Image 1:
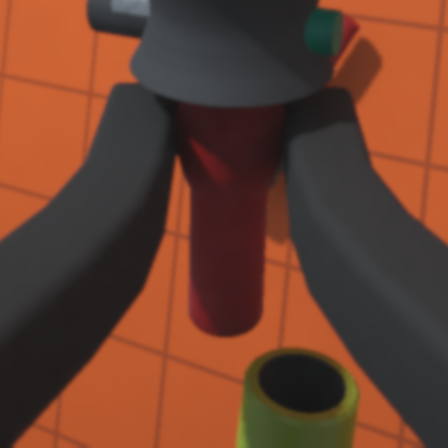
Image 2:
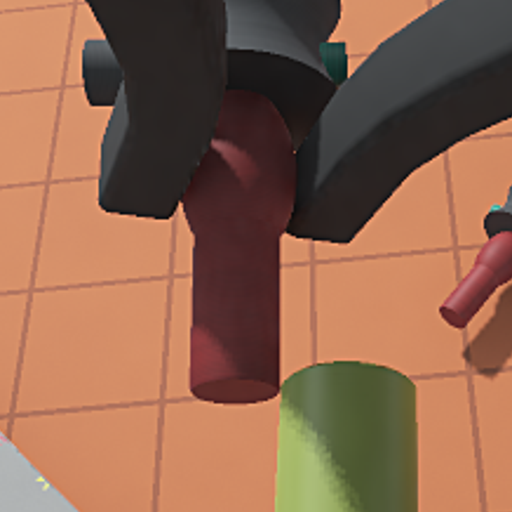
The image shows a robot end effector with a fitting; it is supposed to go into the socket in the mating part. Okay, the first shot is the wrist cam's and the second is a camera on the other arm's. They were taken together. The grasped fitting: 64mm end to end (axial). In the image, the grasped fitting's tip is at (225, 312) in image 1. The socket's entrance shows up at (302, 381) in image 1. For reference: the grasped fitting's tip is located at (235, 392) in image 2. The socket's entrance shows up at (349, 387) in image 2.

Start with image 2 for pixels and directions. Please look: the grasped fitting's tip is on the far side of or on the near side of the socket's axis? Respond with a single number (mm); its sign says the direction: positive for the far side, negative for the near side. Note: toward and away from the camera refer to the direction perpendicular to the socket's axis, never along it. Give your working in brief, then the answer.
Image 2: tip at (235, 392), socket at (349, 387)
Image 1: tip at (225, 312), socket at (302, 381)
Let g be the gap along the axis, d the offset away from image 2's camera, and s the offset to the right in image 2
s ≈ -10.2 mm
In image 2 it looks -0.6 mm out along the axis: 0.92 g - 0.4 d - 0.02 s = -0.6
In image 1 it looks 5.3 mm out along the axis: 0.82 g + 0.57 d - 0.08 s = 5.3
Solving: g = 1.6 mm, d = 5.6 mm
So: +5.6
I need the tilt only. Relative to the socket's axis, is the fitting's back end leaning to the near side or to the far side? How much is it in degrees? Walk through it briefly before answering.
Tip at (235, 392)
30 mm back along its center line: (239, 106)
If it were straight, that would be at (253, 125)
The difference has a component of 19.2 px to the near side
At about 5.93 px/mm, that's 19.2 / 5.93 = 3.2 mm
Its back end leans asin(3.2 / 30) = 6° that way, so its tip points to the far side
So: Near side, 6°
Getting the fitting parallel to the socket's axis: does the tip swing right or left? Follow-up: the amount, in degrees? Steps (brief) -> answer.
Tip at (235, 392)
30 mm back along its center line: (239, 106)
If it were straight, that would be at (253, 125)
The difference has a component of 14.0 px left
At about 9.81 px/mm, that's 14.0 / 9.81 = 1.4 mm
Its back end leans asin(1.4 / 30) = 3° that way, so its tip points right
So: Left, 3°
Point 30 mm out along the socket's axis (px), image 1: (336, 101)
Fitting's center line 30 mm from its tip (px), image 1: (232, 60)
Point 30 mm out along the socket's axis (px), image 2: (354, 109)
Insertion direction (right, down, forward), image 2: [0.00, 0.89, -0.46]
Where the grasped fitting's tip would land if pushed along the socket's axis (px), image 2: (234, 407)
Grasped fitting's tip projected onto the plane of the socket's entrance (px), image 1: (224, 325)
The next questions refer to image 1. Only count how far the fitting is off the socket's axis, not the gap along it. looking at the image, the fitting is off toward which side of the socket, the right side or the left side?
the left side
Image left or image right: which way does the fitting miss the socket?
Image left
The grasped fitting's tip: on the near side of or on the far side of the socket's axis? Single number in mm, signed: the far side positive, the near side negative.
+7.5
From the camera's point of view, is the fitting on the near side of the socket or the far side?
The far side.
